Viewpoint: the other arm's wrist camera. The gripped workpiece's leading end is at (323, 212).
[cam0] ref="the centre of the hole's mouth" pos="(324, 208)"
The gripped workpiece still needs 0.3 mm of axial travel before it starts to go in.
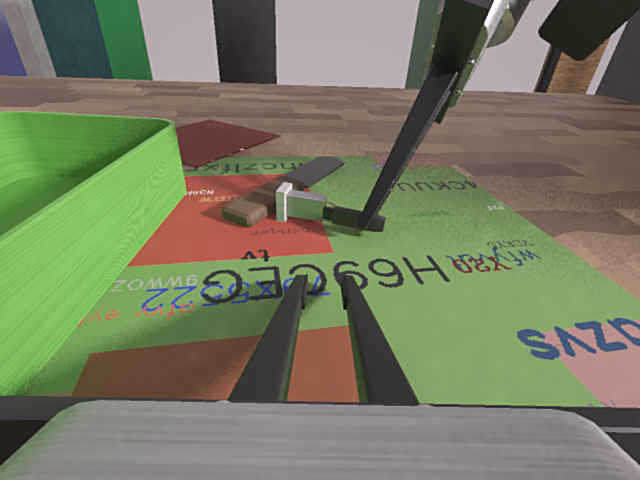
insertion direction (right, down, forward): [-0.97, -0.17, 0.19]
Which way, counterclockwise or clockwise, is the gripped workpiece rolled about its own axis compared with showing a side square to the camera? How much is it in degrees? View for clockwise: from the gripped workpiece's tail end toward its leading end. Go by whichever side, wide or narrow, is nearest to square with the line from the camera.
Unclear from this view: probably between 8.0 degrees clockwise and 27.0 degrees counterclockwise. A closer look or another angle would help.
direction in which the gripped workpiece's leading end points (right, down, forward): [-0.94, -0.22, 0.26]
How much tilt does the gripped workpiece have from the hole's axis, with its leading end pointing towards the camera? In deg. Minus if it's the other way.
-4.5
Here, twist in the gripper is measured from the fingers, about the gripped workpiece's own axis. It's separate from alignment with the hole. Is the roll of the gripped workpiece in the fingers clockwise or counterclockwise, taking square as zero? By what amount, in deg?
Hard to tell from this view: somewhere between 1.0 degrees counterclockwise and 36.0 degrees counterclockwise. A closer look or another angle would help.
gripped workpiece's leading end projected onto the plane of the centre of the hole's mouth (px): (322, 212)
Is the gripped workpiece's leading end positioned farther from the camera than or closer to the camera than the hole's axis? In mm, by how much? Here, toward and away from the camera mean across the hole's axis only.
Hard to tell from this view: probably between 8.0 mm closer and 6.0 mm farther. A closer look or another angle would help.
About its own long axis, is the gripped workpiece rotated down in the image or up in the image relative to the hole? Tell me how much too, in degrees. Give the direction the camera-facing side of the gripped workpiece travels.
Unclear from this view: probably between 23.0 degrees up and 11.0 degrees down. I'd look again from closer, or from another side.
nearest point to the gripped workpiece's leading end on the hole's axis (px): (325, 208)
